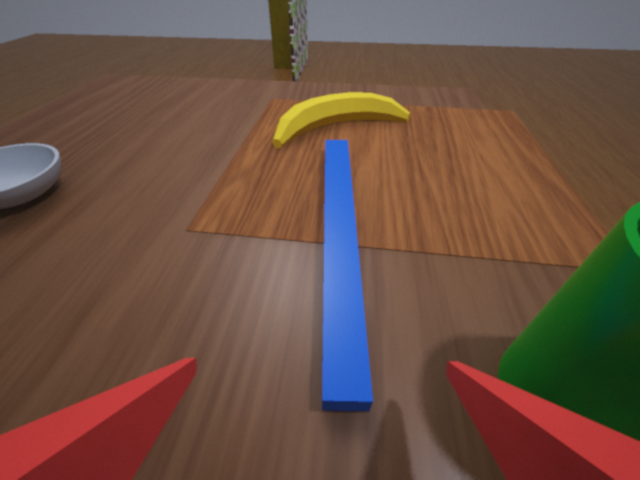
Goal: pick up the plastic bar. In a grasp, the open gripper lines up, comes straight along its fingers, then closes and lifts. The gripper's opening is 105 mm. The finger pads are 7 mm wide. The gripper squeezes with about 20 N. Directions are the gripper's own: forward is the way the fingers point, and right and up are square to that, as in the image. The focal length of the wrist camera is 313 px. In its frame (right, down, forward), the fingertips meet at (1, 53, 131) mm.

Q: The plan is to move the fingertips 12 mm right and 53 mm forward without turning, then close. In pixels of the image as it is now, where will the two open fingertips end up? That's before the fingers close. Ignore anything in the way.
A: (253, 323) and (432, 325)

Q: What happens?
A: It's held firmly, and lifts cleanly.
